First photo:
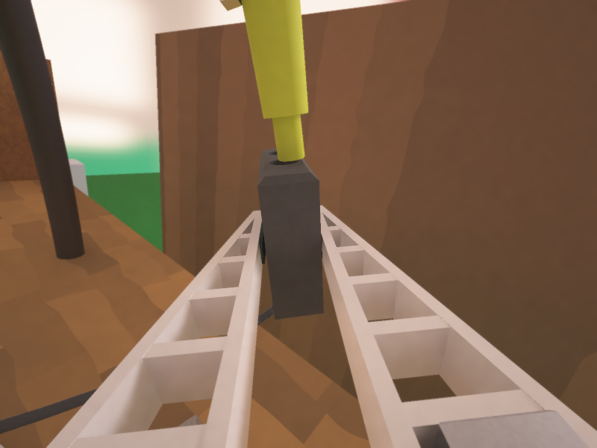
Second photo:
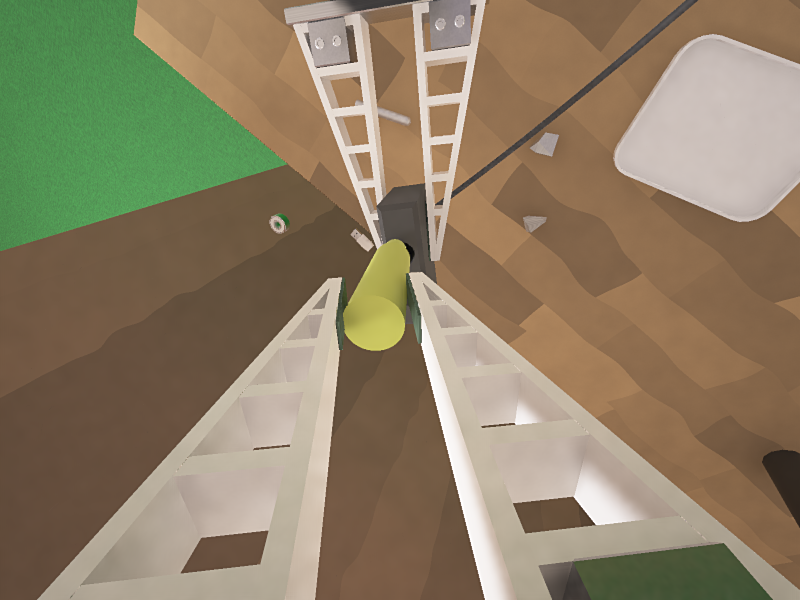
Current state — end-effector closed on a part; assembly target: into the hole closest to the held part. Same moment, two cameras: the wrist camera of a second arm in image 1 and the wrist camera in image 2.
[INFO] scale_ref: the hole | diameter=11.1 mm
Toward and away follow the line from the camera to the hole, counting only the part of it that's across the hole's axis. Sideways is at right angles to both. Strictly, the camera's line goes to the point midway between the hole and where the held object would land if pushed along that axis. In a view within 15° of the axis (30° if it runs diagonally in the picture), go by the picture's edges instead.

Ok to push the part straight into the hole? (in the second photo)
Not yet. Swing the part's back end 3° to the left, pivoting on its tip. Shift the part 4.4 mm to the right and 1.5 mm further from the camera. Then push it straight in.

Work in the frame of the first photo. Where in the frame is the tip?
(291, 158)

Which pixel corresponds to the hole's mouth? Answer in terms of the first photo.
(283, 161)

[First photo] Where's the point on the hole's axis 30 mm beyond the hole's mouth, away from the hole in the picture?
(275, 74)

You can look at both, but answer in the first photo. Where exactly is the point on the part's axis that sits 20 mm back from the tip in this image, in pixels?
(284, 101)

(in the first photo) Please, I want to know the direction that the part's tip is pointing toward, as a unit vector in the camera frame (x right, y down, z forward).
[0.12, 0.91, 0.41]

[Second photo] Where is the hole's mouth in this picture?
(403, 254)

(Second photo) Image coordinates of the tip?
(395, 249)

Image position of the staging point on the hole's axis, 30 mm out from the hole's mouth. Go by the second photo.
(393, 277)

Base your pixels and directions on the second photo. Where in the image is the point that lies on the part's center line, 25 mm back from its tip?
(390, 267)

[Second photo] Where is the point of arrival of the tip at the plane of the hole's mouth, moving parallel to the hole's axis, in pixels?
(395, 248)

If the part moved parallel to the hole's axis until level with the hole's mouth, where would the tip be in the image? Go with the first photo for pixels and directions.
(291, 162)
